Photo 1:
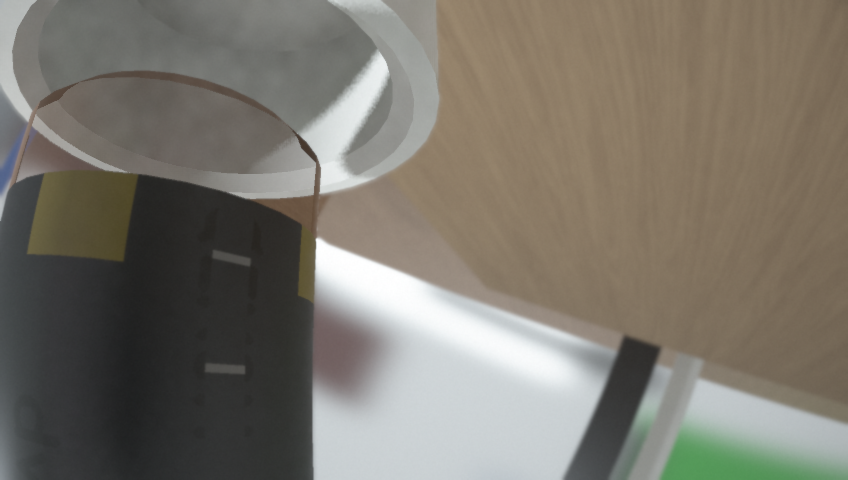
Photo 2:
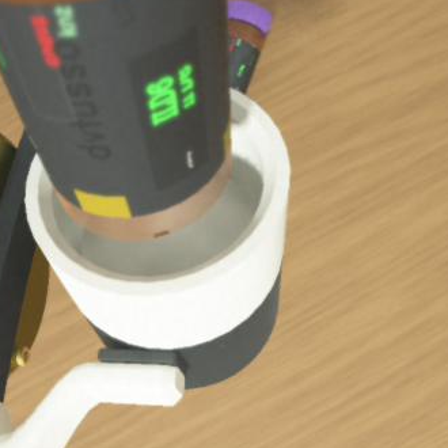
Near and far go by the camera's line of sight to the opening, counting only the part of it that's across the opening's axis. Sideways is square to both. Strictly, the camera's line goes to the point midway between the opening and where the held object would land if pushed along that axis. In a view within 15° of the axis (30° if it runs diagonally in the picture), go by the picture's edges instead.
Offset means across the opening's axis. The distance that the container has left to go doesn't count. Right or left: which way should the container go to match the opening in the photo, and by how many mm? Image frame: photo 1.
Right, 2.3 mm
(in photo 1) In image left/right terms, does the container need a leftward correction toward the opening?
No
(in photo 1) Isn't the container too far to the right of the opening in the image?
No
